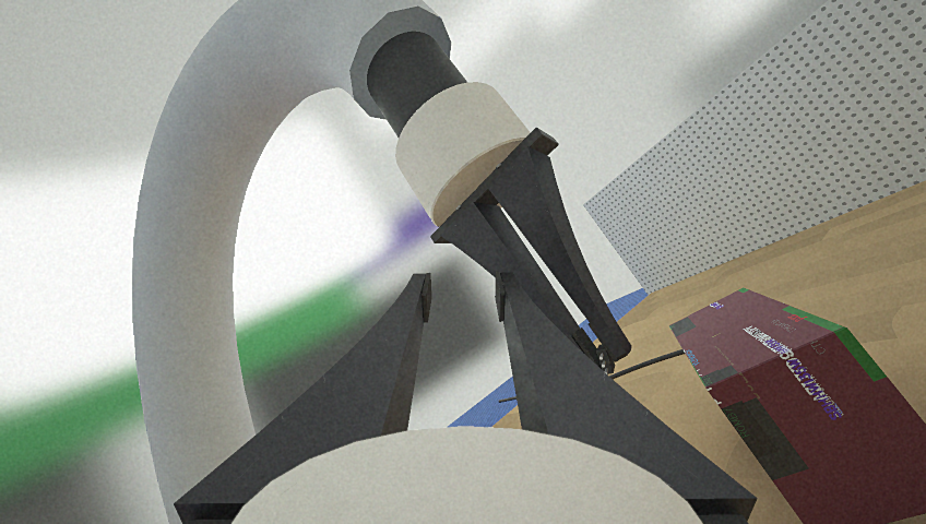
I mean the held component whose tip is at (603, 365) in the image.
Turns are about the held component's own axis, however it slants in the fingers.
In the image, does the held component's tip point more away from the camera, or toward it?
toward
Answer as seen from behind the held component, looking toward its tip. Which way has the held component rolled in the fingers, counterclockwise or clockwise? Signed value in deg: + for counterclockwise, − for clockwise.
+19.9
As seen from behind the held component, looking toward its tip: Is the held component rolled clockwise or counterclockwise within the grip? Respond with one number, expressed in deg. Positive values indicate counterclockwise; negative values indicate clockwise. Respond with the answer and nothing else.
+19.9
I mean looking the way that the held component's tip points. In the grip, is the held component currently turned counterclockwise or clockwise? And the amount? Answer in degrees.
19.9 deg counterclockwise
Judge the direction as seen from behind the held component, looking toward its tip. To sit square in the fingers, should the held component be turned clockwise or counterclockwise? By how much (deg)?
19.9 deg clockwise
